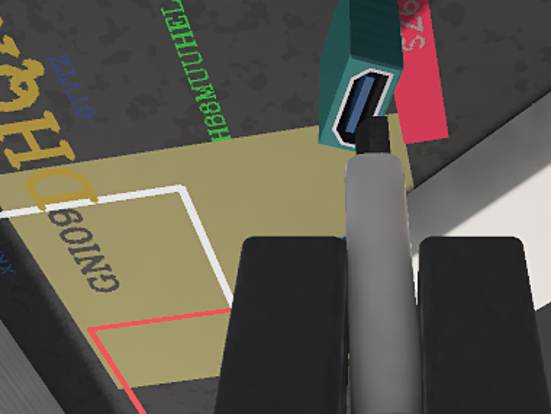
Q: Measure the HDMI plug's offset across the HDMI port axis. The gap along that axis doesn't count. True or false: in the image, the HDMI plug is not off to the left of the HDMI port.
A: True

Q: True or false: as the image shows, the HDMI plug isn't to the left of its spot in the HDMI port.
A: True

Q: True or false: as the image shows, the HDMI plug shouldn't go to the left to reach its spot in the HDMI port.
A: False

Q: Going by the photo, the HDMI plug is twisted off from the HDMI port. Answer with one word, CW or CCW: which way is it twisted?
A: CCW

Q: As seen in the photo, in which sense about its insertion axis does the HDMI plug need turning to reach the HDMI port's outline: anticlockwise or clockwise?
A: clockwise

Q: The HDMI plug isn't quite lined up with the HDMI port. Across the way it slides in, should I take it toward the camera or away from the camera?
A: away
